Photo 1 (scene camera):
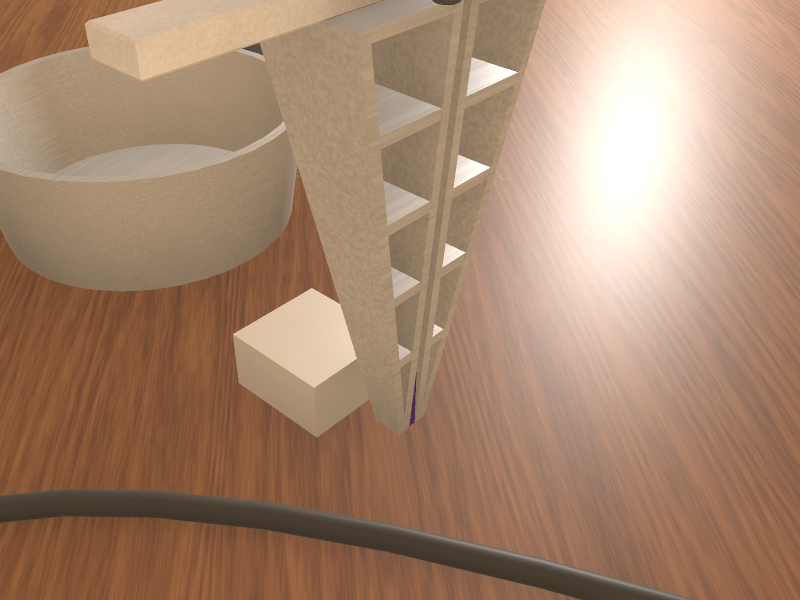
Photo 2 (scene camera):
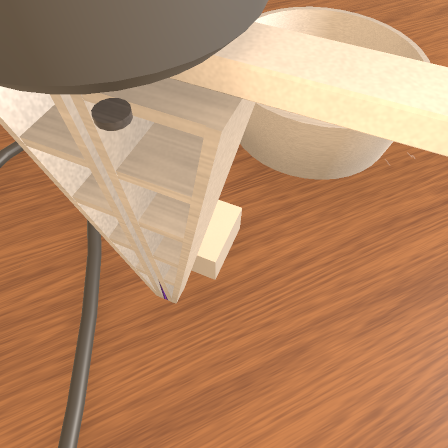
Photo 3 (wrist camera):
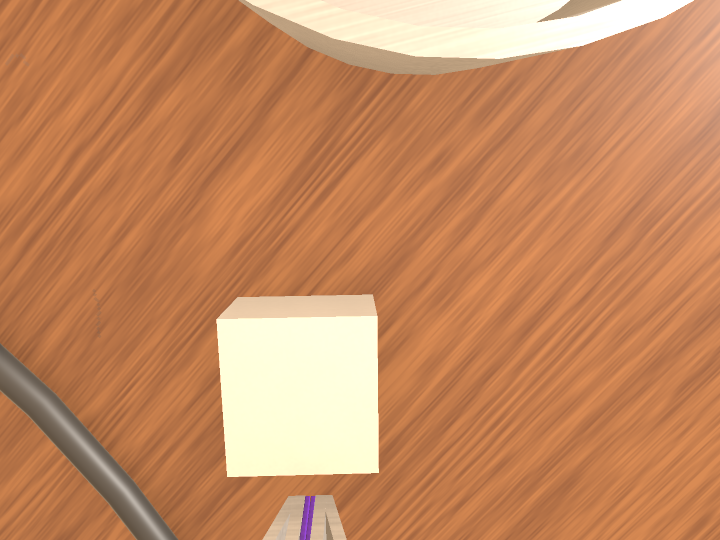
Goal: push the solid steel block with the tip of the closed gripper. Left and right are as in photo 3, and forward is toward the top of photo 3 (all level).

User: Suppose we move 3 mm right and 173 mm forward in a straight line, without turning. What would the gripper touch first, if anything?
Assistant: The solid steel block
